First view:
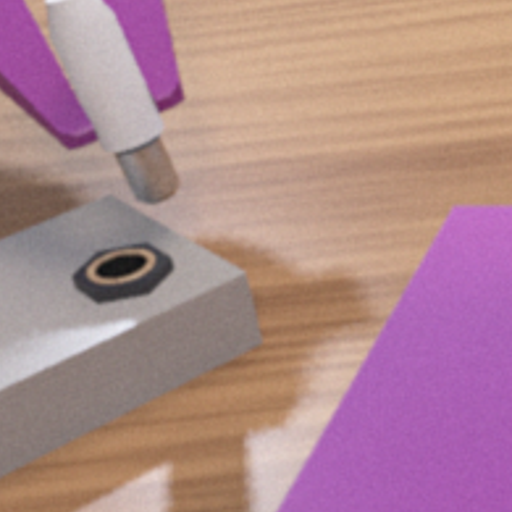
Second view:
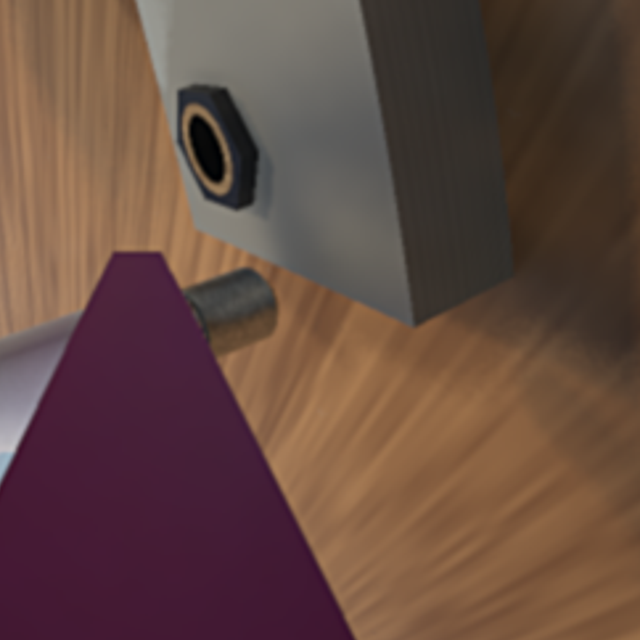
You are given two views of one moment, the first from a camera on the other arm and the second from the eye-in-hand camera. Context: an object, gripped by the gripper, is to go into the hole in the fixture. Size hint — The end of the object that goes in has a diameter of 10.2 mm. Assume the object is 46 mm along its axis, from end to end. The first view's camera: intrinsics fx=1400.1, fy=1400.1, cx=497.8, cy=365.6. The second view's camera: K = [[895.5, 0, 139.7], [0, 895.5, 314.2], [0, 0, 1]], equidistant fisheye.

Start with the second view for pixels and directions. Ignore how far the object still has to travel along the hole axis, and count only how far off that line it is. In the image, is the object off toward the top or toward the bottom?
Bottom
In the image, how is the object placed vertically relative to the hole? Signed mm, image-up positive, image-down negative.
-22.3 mm
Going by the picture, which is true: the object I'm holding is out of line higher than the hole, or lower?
lower
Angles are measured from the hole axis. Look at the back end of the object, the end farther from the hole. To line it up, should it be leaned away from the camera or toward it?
Away
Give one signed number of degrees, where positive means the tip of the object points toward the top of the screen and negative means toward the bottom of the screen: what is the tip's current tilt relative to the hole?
-3.4
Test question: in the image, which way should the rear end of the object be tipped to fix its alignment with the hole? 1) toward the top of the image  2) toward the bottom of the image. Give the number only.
2
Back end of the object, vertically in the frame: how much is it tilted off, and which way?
3.4°, up
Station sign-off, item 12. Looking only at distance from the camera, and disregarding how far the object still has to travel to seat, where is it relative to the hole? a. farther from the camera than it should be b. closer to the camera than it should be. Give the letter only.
b
